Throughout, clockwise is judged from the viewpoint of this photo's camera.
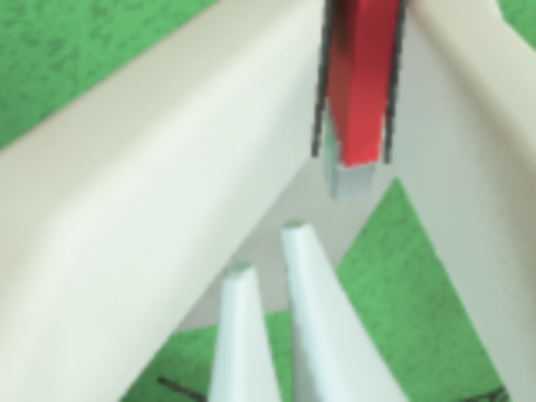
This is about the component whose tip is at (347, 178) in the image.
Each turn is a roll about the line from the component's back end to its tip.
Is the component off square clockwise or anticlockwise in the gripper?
Anticlockwise
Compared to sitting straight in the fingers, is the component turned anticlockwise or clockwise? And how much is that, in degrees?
19° anticlockwise
